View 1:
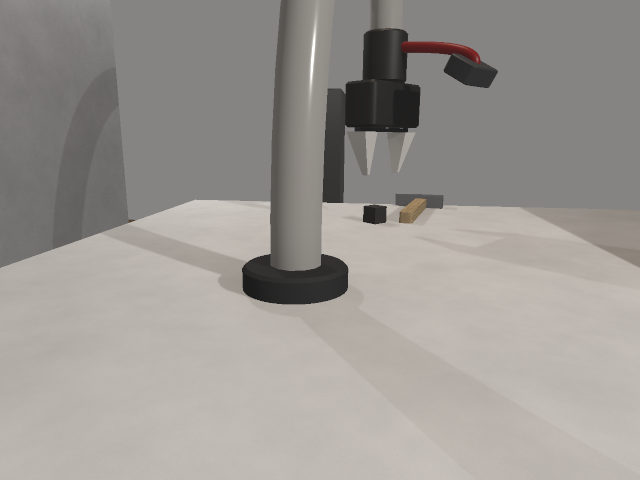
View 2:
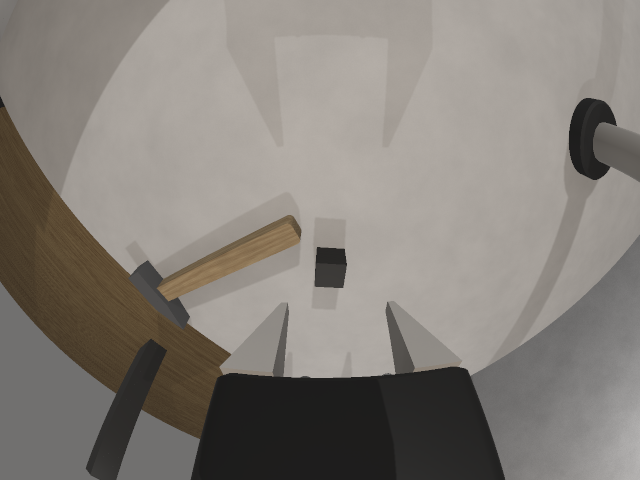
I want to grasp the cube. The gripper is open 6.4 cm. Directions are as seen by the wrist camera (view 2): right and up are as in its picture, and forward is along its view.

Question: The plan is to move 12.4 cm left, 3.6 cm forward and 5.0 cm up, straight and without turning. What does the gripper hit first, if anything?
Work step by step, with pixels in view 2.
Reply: Path of the gripper's tip: (337, 307) to (187, 232)
Height above the table: 7.3 cm to 1.8 cm
Nothing is in the way.
Answer: Nothing

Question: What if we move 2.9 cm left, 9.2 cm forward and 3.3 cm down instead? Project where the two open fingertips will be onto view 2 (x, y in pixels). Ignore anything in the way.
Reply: (272, 314) and (334, 315)

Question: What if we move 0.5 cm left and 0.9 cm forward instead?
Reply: (282, 303) and (376, 303)

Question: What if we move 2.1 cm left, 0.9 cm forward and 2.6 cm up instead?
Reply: (258, 265) and (353, 265)

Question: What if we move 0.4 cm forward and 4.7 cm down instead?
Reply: (291, 367) and (380, 366)

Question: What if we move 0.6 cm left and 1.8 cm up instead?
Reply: (277, 279) and (377, 279)

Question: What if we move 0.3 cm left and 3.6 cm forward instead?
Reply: (289, 295) and (371, 294)
